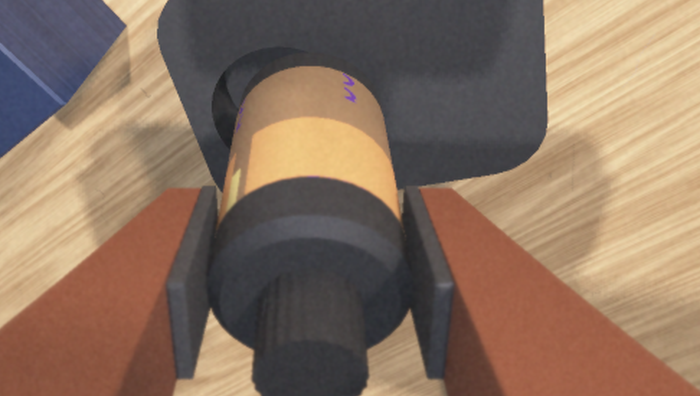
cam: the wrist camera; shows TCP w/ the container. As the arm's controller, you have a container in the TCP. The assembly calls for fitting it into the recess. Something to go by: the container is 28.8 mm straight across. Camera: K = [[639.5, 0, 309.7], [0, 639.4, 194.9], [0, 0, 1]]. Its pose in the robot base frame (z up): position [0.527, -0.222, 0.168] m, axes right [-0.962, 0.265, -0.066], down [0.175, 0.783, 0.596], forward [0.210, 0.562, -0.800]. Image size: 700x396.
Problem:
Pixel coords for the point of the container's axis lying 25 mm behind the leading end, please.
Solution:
[310, 186]
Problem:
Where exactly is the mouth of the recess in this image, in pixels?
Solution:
[283, 114]
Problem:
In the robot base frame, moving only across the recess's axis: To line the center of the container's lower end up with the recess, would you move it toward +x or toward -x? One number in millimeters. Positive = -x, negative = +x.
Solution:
-6
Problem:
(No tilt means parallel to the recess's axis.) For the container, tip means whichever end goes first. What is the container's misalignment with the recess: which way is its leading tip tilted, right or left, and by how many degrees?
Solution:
Left, 4 degrees
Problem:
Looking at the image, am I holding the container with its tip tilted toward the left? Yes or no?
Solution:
Yes
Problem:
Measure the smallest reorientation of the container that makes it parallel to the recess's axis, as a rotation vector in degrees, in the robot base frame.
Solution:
[1, 4, 0]
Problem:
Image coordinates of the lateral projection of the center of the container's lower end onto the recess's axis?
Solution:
[282, 120]
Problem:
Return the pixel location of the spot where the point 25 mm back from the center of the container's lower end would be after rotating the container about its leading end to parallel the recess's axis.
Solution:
[300, 186]
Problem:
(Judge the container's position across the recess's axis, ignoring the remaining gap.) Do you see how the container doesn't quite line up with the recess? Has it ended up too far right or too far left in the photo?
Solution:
It's ended up too far right.
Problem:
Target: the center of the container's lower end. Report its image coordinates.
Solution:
[310, 114]
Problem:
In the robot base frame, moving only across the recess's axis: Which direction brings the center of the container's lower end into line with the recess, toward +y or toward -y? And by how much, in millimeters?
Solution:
0 mm
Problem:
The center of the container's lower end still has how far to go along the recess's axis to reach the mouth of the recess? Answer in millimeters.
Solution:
2 mm
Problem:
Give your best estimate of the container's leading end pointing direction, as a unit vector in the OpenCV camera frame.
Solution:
[0.00, -0.60, 0.80]
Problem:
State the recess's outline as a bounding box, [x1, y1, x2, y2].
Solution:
[211, 47, 355, 173]
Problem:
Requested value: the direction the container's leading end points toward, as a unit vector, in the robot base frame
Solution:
[0.06, -0.02, -1.00]
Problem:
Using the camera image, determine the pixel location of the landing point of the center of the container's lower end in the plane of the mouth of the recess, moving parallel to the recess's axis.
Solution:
[310, 109]
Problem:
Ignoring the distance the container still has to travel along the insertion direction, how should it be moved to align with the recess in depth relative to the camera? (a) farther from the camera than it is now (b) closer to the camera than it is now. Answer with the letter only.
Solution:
a
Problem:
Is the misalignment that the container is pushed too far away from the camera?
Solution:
No
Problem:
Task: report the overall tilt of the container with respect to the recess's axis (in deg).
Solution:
4°
